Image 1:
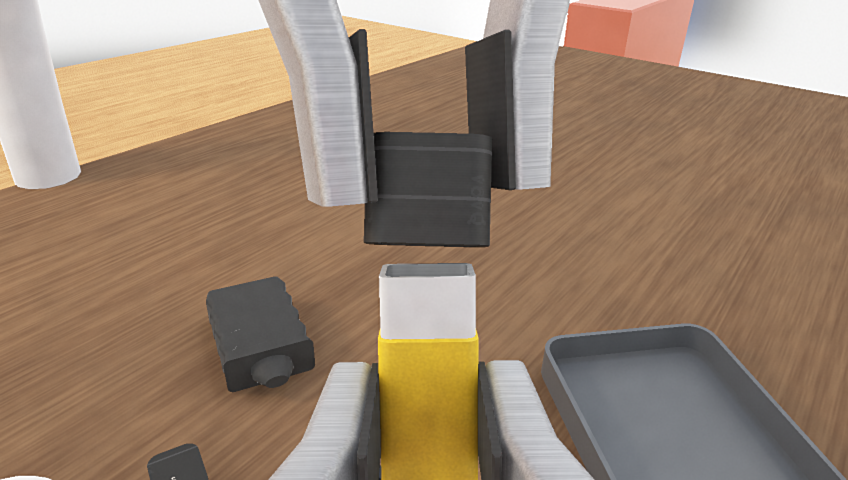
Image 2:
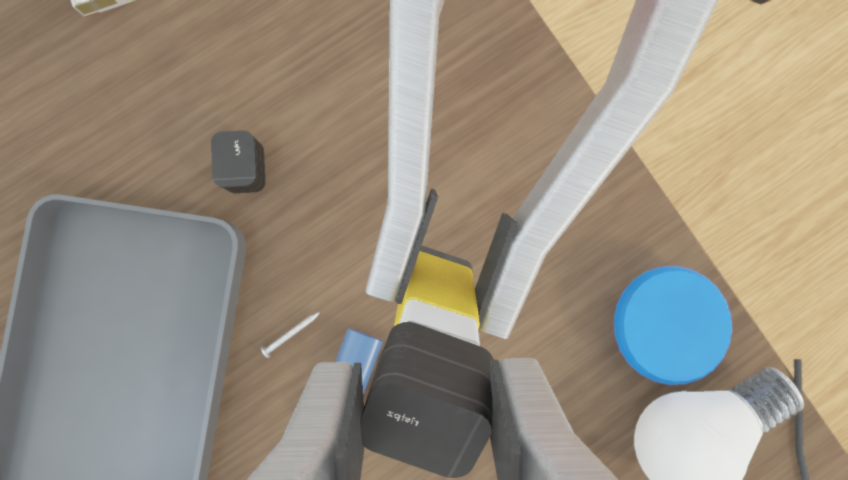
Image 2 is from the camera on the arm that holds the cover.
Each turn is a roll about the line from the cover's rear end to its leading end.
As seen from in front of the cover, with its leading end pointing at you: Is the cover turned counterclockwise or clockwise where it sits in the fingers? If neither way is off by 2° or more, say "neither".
Counterclockwise
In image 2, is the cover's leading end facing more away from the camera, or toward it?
Away
